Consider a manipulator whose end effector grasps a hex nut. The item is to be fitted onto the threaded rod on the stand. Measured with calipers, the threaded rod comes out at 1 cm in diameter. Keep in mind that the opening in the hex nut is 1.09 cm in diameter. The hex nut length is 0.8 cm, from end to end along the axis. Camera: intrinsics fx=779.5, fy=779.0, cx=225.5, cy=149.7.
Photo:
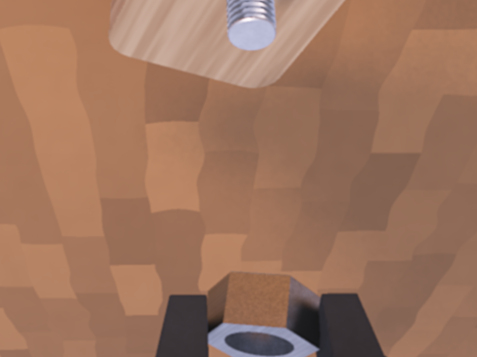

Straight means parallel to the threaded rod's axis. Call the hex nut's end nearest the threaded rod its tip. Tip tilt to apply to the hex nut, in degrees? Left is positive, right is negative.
+9°
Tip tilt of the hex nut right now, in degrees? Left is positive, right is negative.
-9°
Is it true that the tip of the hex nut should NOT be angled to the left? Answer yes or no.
no
